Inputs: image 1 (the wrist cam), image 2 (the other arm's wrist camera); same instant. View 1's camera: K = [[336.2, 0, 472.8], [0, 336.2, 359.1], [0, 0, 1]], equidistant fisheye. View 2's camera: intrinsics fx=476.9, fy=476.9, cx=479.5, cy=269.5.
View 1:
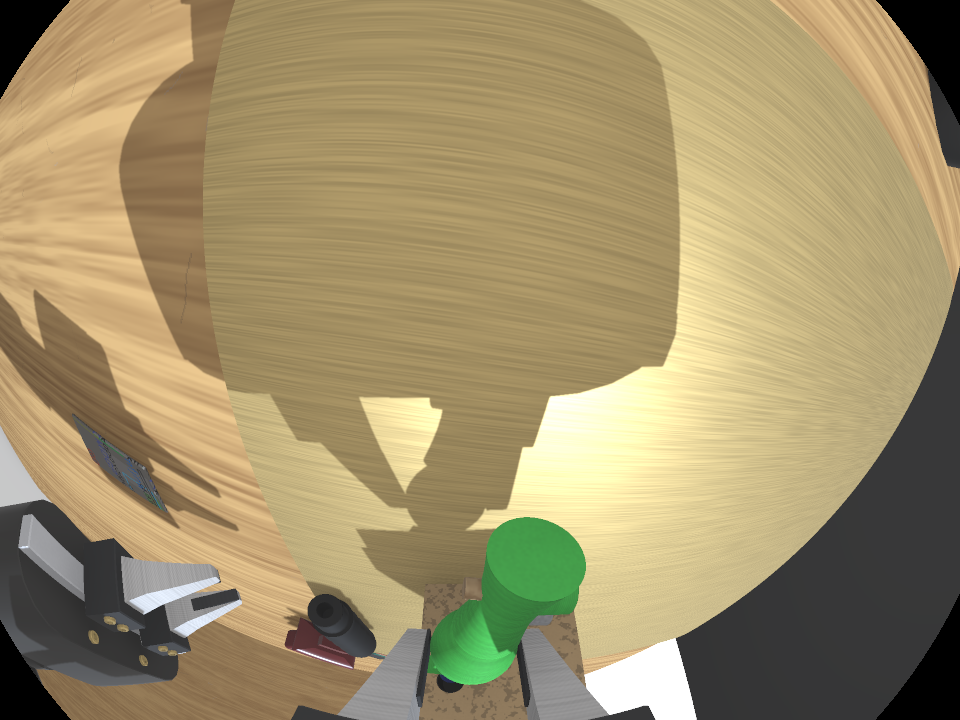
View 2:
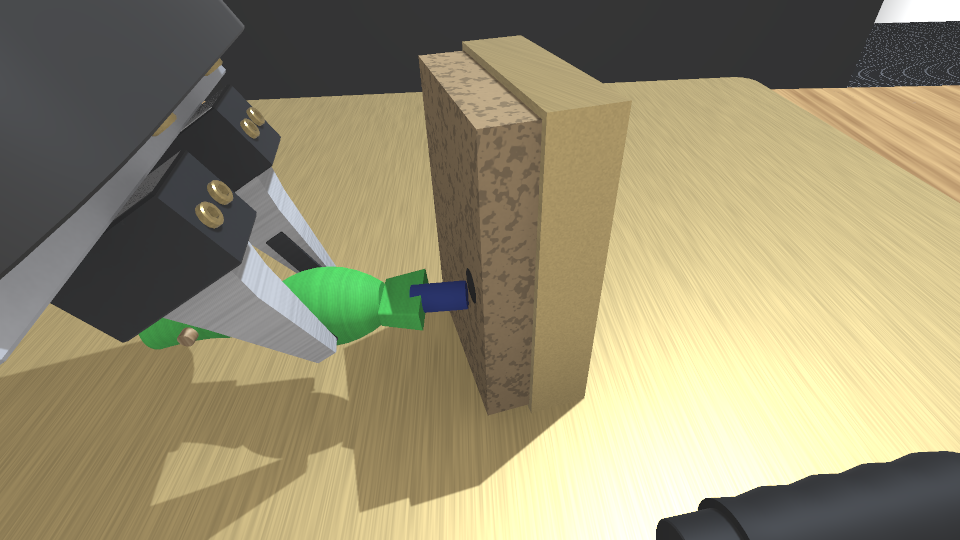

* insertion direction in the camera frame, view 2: [0.96, -0.20, 0.21]
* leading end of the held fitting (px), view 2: [467, 294]
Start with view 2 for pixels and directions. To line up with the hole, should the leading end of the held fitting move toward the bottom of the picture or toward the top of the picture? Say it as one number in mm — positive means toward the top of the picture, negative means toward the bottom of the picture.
2.0
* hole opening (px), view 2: [471, 285]
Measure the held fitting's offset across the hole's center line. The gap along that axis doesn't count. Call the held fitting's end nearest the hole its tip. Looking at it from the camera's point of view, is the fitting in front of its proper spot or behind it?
behind
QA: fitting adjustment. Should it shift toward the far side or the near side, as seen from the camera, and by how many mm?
Near side, 1.9 mm
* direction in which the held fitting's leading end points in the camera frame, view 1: [-0.20, 0.89, 0.40]
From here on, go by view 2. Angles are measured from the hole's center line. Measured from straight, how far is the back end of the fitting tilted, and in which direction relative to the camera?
15.6°, away from the camera
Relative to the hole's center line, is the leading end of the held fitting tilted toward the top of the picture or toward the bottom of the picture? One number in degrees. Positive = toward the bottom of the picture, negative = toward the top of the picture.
7.4
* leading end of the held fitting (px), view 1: [450, 673]
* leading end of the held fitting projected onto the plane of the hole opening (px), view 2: [471, 293]
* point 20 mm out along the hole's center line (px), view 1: [440, 673]
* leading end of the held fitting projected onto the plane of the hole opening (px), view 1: [450, 673]
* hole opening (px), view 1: [450, 680]
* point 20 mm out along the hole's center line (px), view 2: [393, 302]
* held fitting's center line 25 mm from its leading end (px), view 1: [464, 657]
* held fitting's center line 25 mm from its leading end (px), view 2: [372, 302]
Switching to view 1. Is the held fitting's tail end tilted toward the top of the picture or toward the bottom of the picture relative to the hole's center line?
up
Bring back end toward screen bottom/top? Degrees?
Toward screen bottom, 4.5°
